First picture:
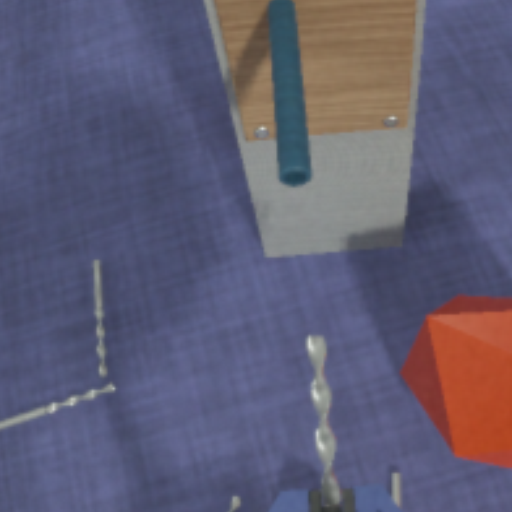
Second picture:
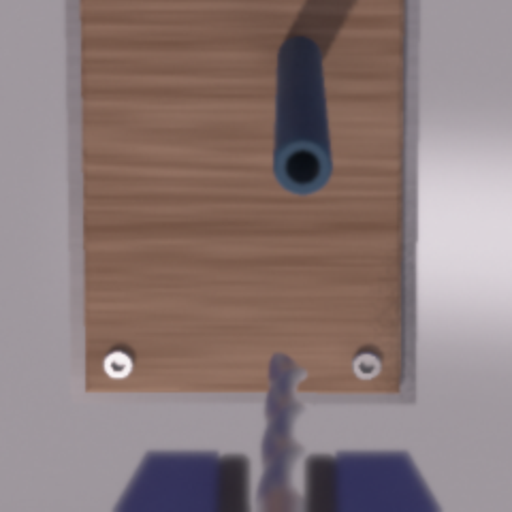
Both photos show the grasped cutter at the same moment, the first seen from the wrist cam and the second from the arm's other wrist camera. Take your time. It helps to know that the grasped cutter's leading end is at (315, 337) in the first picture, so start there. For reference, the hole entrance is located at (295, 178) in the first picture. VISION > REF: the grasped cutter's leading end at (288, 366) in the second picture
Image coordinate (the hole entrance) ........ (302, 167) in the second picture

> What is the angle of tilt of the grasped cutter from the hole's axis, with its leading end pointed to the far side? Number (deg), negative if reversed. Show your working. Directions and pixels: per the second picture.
Leading end at (288, 366)
20 mm back along its center line: (283, 458)
If it were straight, that would be at (287, 492)
The difference has a component of 32.8 px to the near side
At about 13.03 px/mm, that's 32.8 / 13.03 = 2.5 mm
Its rear end leans asin(2.5 / 20) = 7° that way, so its leading end points to the far side
=> 7
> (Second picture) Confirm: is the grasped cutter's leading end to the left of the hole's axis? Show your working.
Leading end at (288, 366), hole at (302, 167)
Gap along the axis ≈ 38.1 mm
Pushed straight in, it lands at (288, 215)
Its miss has a component of 15.0 px left
Scale that way ≈ 8.66 px/mm
Offset = 15.0 / 8.66 = 1.7 mm
=> Yes
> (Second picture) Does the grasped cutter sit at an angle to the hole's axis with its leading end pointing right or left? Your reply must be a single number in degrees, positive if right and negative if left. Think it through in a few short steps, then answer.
Leading end at (288, 366)
20 mm back along its center line: (283, 458)
If it were straight, that would be at (287, 492)
The difference has a component of 4.1 px left
At about 13.68 px/mm, that's 4.1 / 13.68 = 0.3 mm
Its rear end leans asin(0.3 / 20) = 1° that way, so its leading end points right
=> 1
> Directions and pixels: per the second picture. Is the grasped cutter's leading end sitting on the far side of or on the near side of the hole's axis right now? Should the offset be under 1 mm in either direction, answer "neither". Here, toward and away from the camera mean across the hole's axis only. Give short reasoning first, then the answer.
The second picture: leading end at (288, 366), hole at (302, 167)
The first picture: leading end at (315, 337), hole at (295, 178)
Let g be the gap along the axis, d the offset away from the second picture's camera, and s the offset to the right in the second picture
s ≈ -1.7 mm
In the second picture it looks 17.1 mm out along the axis: 0.31 g + 0.95 d + 0.02 s = 17.1
In the first picture it looks 27.7 mm out along the axis: 0.82 g - 0.58 d + 0.03 s = 27.7
Solving: g = 37.9 mm, d = 5.7 mm
=> Far side
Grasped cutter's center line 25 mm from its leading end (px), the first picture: (329, 480)
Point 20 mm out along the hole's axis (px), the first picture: (302, 262)
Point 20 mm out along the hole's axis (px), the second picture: (304, 229)
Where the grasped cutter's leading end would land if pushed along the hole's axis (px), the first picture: (301, 161)
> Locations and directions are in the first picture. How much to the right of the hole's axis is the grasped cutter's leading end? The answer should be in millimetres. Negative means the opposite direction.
1.5
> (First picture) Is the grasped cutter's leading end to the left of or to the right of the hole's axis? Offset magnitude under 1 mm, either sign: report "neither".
Right
